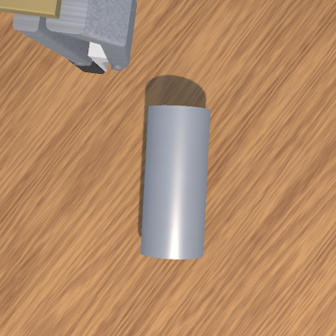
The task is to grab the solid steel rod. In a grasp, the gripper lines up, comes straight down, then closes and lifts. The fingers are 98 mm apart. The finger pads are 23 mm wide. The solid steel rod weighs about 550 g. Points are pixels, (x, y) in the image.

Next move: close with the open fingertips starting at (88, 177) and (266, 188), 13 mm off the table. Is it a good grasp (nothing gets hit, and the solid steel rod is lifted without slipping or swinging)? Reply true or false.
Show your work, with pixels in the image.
Way in: clear.
The fingers overlap it by 21 mm from their tips.
Width at the pads: 33 mm
Once gripped, the pads press on it head-on.
Weight: about 550 g
Center of mass: (175, 181), 1 mm horizontally from the middle of where it's gripped
The pads can hold that.
Answer: true
